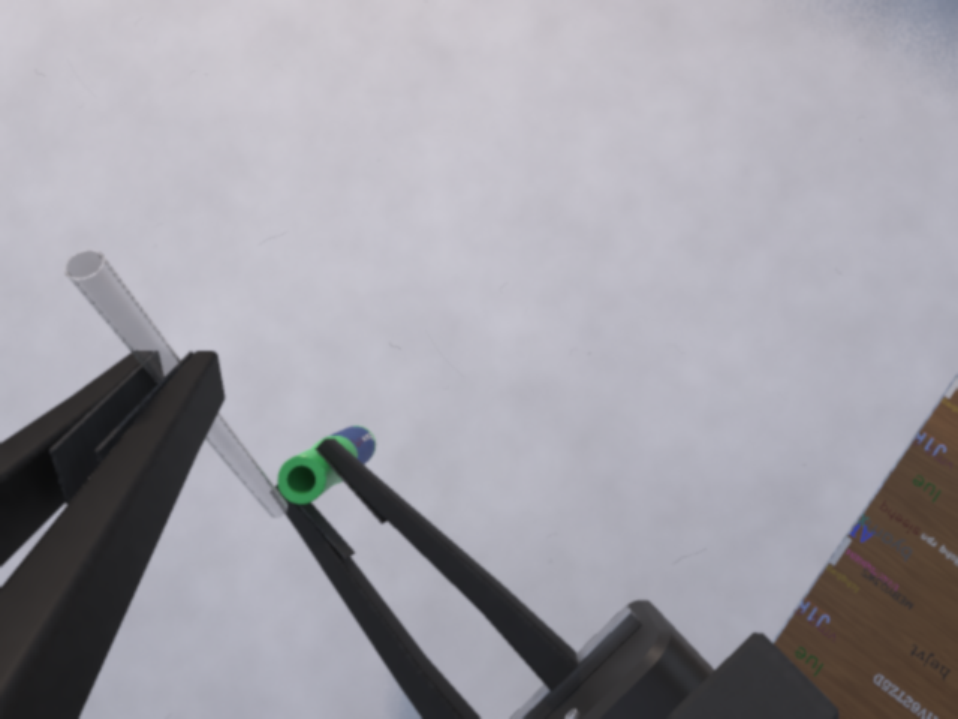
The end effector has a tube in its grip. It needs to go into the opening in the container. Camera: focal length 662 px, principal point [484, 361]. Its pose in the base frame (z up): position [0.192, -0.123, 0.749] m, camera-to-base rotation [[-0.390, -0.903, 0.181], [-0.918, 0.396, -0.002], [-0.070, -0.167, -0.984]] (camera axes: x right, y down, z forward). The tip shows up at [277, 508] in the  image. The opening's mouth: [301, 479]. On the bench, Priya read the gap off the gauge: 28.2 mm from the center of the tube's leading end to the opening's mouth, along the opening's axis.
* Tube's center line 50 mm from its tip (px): [221, 437]
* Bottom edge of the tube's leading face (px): [275, 518]
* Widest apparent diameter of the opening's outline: 29 px
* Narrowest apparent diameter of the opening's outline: 29 px
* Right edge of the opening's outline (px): [315, 479]
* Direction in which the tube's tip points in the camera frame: [-0.01, 0.52, 0.85]
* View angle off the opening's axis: 17°
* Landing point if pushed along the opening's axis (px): [302, 491]
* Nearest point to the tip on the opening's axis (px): [276, 495]
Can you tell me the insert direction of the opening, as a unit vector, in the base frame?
[0.17, 0.02, -0.98]
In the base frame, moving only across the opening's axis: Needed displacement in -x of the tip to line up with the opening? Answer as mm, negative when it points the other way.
-3.6
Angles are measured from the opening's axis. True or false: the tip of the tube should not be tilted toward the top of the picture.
False
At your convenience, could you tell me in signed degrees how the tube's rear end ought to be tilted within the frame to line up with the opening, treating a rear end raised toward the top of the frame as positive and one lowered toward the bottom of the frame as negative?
-30°
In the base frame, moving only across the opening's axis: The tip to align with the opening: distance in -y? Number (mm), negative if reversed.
1.3
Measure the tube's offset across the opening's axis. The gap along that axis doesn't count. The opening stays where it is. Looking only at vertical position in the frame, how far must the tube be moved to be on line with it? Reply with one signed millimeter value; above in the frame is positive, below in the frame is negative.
+3.8 mm
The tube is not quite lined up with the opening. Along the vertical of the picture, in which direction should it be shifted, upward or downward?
Upward
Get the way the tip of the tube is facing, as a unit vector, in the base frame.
[-0.31, 0.21, -0.93]
